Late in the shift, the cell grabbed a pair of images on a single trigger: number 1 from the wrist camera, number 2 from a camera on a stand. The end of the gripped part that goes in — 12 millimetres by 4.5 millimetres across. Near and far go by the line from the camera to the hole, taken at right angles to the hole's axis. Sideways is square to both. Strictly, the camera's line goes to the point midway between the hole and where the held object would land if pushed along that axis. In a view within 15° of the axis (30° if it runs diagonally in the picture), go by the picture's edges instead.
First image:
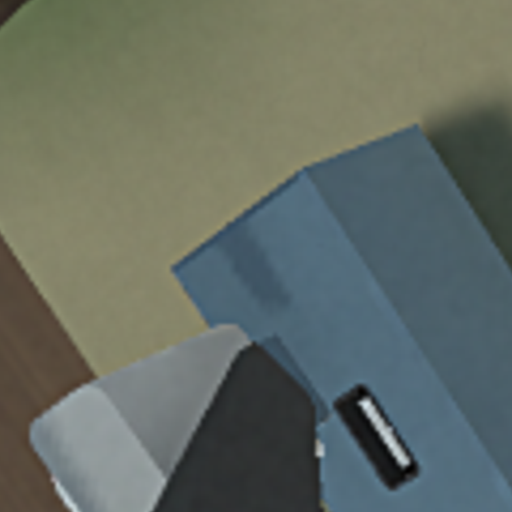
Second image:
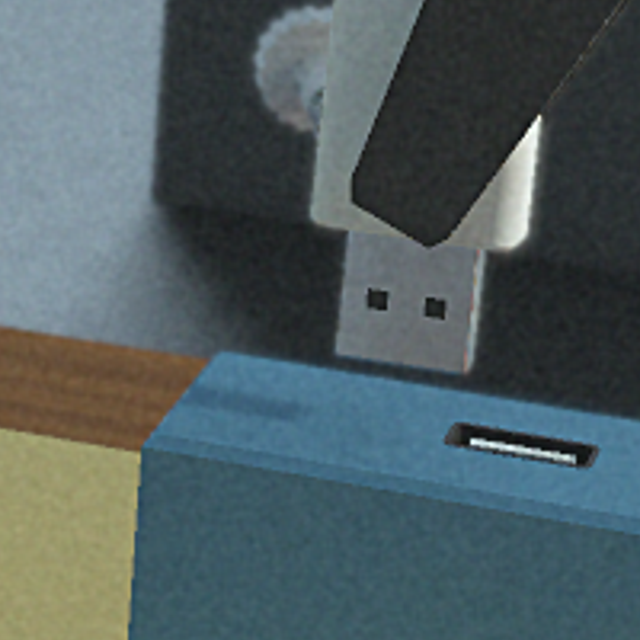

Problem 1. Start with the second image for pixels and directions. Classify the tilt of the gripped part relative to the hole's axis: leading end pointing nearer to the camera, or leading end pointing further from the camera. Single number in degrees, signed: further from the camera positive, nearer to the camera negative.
-9.3
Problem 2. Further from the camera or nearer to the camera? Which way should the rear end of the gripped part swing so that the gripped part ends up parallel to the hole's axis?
nearer
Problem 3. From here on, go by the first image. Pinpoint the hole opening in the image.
(376, 437)
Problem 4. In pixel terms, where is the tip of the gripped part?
(291, 383)
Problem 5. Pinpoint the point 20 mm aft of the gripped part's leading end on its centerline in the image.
(220, 424)
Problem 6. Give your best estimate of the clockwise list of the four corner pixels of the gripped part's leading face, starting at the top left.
(249, 352), (276, 332), (334, 415), (306, 434)
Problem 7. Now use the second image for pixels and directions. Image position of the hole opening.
(521, 445)
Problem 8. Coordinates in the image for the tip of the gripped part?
(403, 361)
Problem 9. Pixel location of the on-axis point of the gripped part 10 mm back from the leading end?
(415, 253)
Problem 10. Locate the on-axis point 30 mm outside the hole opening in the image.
(552, 129)
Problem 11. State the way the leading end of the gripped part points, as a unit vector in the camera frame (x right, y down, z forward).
[-0.10, 0.99, 0.10]
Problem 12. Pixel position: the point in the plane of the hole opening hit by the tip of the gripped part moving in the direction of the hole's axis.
(397, 430)
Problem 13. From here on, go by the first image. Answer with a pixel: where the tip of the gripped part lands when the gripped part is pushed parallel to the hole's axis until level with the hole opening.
(318, 367)
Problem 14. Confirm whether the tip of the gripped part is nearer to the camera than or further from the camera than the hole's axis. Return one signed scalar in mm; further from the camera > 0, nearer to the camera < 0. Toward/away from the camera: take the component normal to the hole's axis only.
1.3
